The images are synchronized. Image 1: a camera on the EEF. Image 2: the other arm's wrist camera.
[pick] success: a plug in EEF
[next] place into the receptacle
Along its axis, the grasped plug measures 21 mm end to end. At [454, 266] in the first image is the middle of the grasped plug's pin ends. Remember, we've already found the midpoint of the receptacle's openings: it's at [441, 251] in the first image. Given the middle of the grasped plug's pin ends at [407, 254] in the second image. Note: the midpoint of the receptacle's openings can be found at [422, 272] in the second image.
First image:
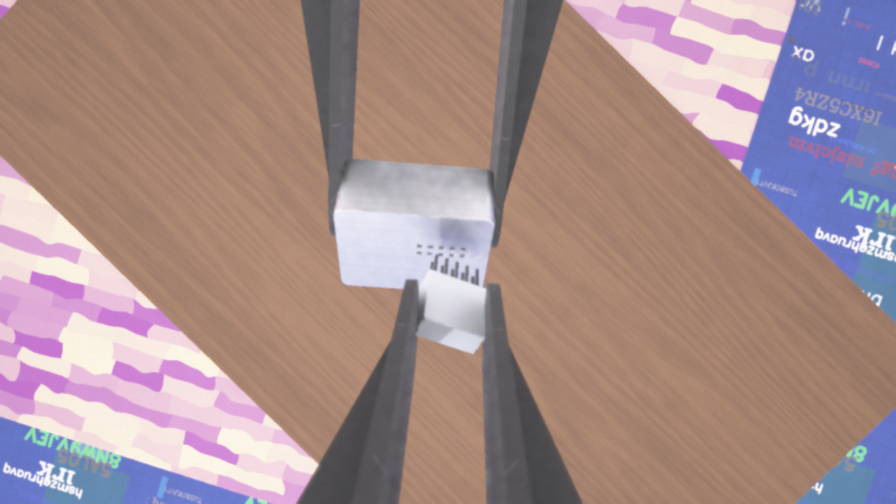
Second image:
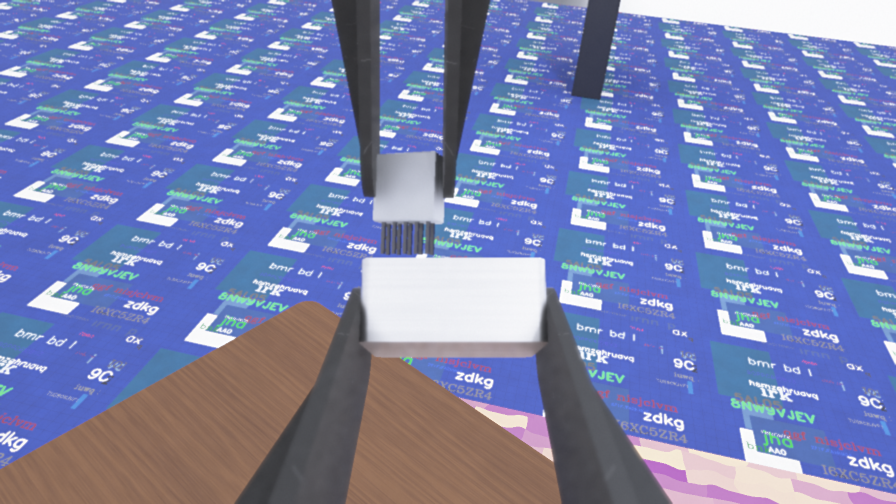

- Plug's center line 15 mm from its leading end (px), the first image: [451, 314]
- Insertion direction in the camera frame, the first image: [0.03, -0.79, 0.61]
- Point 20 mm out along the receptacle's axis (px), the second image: [423, 182]
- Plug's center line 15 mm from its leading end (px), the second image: [409, 184]
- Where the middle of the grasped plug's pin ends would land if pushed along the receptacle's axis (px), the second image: [406, 272]
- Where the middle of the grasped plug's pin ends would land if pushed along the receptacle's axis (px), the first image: [455, 253]

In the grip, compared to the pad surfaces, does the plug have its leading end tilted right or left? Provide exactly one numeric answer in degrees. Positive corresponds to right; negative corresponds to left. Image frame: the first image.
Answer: 1.2

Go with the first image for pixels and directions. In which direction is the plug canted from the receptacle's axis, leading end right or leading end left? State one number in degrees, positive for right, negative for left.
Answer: 1.4

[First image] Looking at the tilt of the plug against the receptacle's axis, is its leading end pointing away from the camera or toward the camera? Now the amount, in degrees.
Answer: Away, 10.4°

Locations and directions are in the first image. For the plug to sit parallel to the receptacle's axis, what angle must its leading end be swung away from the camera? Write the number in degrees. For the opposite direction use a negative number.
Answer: -10.4

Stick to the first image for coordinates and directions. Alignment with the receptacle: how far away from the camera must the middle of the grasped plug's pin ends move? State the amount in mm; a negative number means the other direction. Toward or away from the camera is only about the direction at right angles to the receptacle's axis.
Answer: 0

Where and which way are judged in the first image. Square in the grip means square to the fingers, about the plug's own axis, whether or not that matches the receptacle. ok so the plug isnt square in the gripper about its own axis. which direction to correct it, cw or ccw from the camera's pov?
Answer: ccw

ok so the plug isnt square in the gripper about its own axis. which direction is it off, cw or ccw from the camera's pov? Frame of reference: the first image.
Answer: cw

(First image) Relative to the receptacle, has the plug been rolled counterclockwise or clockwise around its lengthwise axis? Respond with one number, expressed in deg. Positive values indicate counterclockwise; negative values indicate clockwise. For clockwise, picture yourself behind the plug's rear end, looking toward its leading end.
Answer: -19.1

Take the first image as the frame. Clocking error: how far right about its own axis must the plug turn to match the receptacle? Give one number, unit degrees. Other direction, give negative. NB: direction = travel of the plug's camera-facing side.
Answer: -19.1

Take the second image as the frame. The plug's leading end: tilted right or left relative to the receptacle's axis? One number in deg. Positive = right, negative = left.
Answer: -1.1

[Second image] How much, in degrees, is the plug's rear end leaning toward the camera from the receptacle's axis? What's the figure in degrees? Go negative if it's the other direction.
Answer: 10.4

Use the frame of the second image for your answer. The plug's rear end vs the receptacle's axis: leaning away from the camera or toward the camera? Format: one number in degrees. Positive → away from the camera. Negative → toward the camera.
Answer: -10.4
